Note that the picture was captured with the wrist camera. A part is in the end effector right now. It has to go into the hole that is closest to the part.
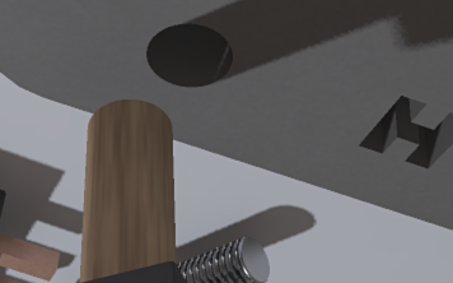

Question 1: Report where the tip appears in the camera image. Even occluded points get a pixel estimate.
[129, 131]
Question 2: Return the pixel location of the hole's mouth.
[189, 56]
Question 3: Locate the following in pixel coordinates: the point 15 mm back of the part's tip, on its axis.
[128, 233]
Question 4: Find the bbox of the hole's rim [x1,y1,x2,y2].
[146, 23, 232, 87]
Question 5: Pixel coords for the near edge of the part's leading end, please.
[132, 99]
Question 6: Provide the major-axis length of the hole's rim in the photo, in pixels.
86 px
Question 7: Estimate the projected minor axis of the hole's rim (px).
63 px
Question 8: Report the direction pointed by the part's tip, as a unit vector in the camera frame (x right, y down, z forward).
[0.03, -0.75, 0.66]
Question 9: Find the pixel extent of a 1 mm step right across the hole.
8.9
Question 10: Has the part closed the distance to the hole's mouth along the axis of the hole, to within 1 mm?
no
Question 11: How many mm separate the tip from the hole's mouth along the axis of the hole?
8.4 mm
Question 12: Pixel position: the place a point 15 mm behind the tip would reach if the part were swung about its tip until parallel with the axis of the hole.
[114, 238]
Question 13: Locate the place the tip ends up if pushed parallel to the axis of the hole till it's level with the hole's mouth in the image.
[137, 78]
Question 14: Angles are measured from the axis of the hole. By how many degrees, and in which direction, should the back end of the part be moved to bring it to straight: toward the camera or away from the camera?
4°, away from the camera
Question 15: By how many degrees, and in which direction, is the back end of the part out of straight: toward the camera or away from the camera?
4°, toward the camera
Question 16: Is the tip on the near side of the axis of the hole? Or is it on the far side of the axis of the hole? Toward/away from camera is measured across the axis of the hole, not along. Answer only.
far side
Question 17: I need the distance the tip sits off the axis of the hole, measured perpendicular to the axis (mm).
7.1 mm
